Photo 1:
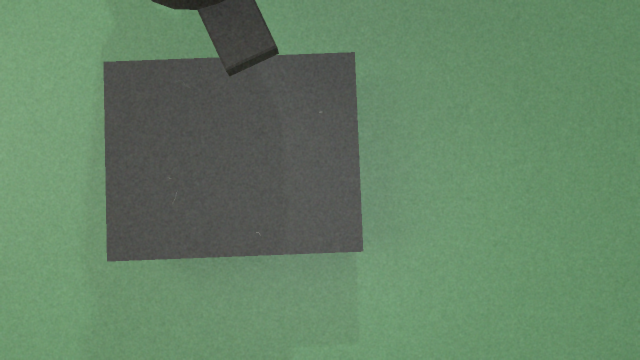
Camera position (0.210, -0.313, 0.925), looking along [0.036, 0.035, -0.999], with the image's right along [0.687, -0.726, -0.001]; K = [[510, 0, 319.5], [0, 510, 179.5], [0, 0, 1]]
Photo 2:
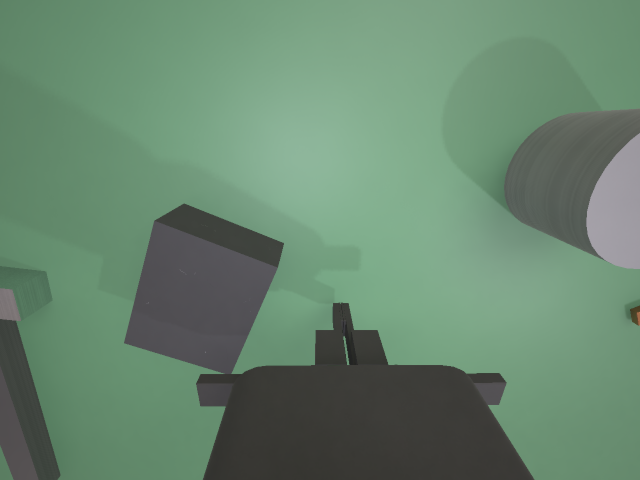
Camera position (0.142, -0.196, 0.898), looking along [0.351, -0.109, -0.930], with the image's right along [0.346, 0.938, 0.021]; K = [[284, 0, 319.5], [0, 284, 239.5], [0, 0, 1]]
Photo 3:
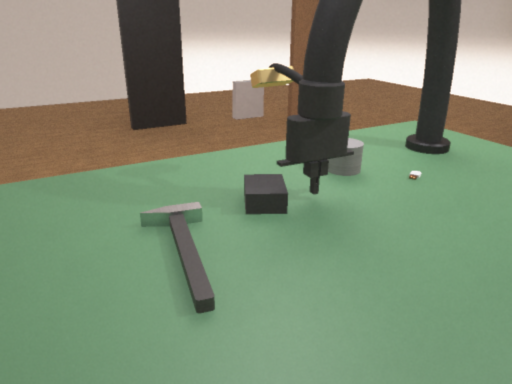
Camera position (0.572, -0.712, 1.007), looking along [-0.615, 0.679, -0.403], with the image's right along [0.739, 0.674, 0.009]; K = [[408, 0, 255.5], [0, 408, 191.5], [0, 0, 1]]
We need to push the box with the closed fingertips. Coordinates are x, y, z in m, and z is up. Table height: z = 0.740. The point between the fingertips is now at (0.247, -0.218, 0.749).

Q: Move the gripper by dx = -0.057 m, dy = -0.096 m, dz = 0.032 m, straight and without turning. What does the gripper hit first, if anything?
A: The box

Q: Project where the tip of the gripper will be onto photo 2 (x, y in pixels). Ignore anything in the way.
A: (122, 316)
